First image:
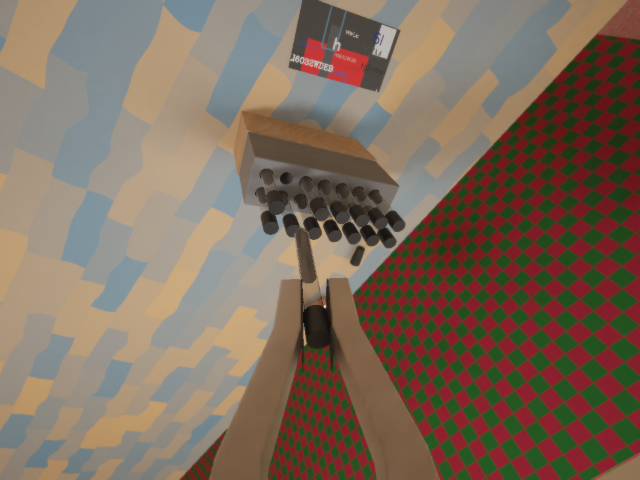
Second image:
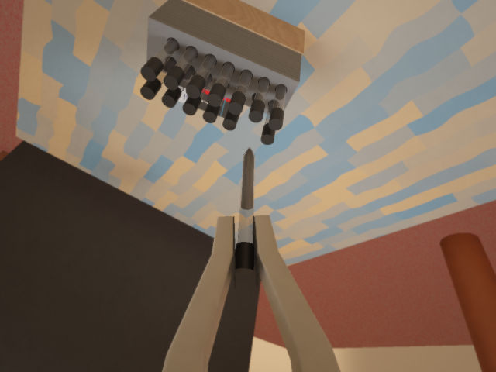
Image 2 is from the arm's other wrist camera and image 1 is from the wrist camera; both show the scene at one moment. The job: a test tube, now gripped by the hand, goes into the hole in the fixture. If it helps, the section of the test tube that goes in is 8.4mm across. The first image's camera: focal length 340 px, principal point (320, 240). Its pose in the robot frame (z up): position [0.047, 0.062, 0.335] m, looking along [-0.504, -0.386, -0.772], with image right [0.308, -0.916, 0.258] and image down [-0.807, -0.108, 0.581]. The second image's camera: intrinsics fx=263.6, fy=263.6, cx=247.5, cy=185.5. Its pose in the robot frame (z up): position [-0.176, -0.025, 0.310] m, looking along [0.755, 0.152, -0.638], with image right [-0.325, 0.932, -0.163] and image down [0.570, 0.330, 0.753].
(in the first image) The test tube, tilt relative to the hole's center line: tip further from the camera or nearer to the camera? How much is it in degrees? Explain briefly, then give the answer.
If it were straight, the test tube would be seen about 36° from end-on
It's seen about 30° from end-on
Its tail end leans 36 - 30 = 6° nearer to the camera, so its tip points further from the camera
=> further, 6 deg
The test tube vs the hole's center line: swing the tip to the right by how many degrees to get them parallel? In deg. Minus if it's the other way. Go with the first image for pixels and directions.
-6
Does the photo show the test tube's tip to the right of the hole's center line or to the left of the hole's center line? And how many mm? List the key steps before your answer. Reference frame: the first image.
Tip at (300, 228), hole at (286, 178)
Gap along the axis ≈ 65.3 mm
Pushed straight in, it lands at (281, 179)
Its miss has a component of 4.8 px to the left
Scale that way ≈ 1.35 px/mm
Offset = 4.8 / 1.35 = 3.6 mm
=> left, 3.6 mm
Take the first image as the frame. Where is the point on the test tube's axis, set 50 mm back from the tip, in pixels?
(309, 281)
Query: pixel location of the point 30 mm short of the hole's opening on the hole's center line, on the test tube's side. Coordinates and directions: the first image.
(294, 198)
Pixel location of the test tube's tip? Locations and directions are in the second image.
(249, 148)
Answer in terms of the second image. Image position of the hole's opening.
(257, 98)
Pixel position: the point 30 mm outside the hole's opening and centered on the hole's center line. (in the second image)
(252, 118)
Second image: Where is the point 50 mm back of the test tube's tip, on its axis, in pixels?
(246, 210)
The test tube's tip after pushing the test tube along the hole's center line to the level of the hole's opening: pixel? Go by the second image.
(261, 97)
